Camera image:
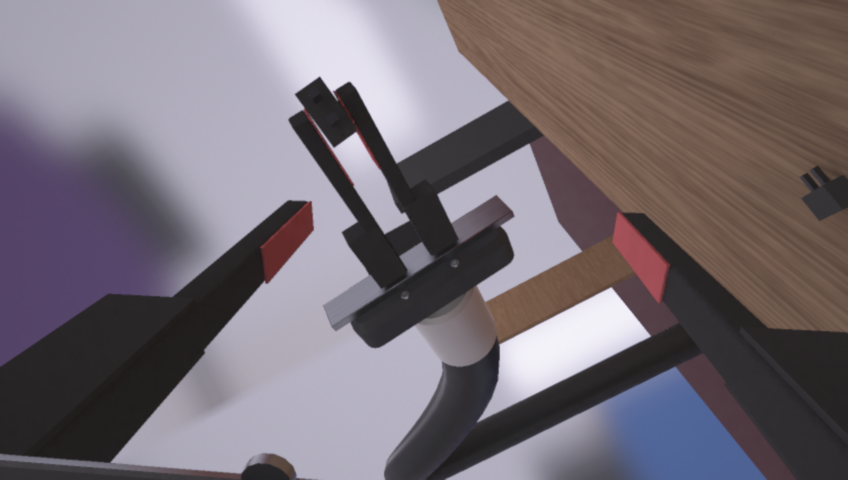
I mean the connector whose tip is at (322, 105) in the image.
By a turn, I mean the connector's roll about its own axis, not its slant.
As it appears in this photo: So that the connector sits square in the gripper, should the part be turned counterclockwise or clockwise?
clockwise
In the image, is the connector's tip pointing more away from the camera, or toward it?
toward
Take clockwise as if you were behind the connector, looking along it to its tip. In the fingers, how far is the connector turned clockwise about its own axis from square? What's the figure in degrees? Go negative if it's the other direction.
4
